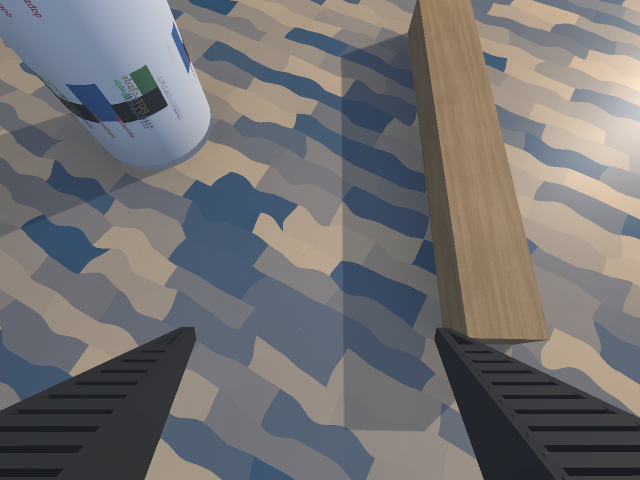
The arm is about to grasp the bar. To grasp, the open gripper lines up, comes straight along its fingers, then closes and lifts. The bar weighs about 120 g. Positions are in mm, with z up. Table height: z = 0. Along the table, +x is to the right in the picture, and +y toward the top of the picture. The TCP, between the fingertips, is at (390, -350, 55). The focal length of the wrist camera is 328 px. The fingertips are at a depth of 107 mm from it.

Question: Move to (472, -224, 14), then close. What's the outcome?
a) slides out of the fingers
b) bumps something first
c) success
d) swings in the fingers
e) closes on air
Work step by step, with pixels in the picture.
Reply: Open fingertips: (389, 118) and (521, 119)
Their height above the table: 14 mm
Way in: clear.
The fingers overlap it by 20 mm from their tips.
Width at the pads: 33 mm
Once gripped, the pads press on it head-on.
Weight: about 120 g
Center of mass: (458, 142)
The pads can hold that.
Answer: c

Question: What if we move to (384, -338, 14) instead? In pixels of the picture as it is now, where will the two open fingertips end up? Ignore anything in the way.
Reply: (216, 316) and (388, 317)

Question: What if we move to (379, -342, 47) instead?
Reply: (173, 311) and (392, 312)

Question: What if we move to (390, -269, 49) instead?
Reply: (226, 141) and (406, 143)
